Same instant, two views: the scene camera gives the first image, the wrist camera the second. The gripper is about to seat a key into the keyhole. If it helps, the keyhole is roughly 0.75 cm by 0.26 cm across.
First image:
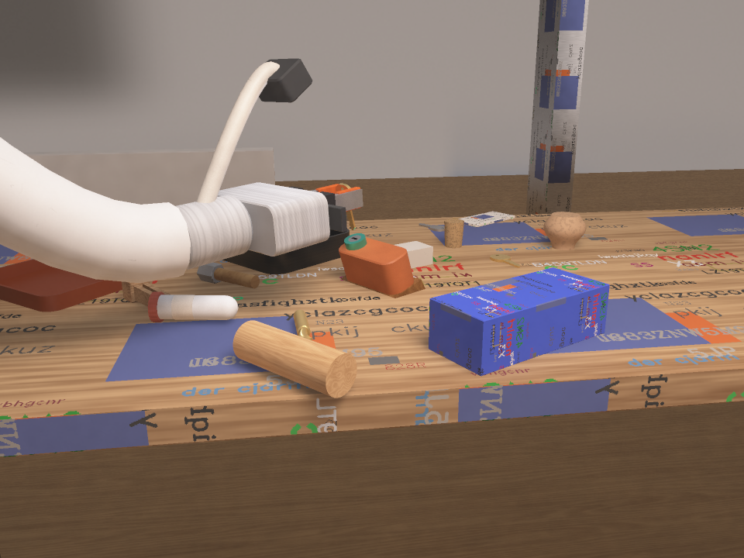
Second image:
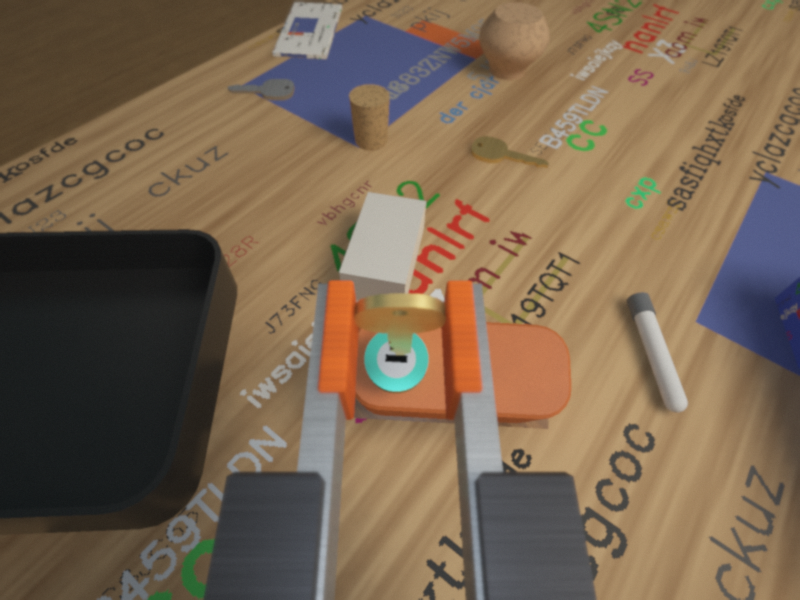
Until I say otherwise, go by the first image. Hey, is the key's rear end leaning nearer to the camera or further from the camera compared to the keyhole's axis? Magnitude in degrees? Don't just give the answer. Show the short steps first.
If it were straight, the key would be seen about 65° from end-on
It's seen about 67° from end-on
Its rear end leans 67 - 65 = 2° further from the camera, so its tip points nearer to the camera
So: 2° further
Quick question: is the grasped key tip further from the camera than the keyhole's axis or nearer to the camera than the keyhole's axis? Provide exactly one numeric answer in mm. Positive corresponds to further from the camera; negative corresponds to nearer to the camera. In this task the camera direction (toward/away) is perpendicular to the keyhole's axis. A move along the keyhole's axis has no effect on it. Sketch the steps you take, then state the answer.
Tip at (353, 229), keyhole at (354, 238)
Gap along the axis ≈ 9.7 mm
Pushed straight in, it lands at (355, 238)
Its miss has a component of 0.2 px nearer to the camera
Scale that way ≈ 0.44 px/mm
Offset = 0.2 / 0.44 = 0.5 mm
So: -0.5
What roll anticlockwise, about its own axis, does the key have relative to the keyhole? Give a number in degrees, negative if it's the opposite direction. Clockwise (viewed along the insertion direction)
3
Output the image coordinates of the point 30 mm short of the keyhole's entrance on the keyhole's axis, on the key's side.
(346, 211)
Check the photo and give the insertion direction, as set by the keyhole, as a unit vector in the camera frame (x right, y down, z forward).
[0.23, 0.84, 0.49]
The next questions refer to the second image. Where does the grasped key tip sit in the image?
(399, 351)
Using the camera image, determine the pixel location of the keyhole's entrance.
(396, 358)
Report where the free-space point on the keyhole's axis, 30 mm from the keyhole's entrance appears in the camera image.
(395, 339)
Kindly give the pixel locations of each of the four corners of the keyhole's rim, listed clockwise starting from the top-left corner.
(385, 354), (407, 355), (407, 363), (385, 361)
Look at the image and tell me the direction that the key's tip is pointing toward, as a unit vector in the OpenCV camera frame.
[0.00, 0.34, 0.94]
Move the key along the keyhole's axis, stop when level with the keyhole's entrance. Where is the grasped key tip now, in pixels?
(399, 357)
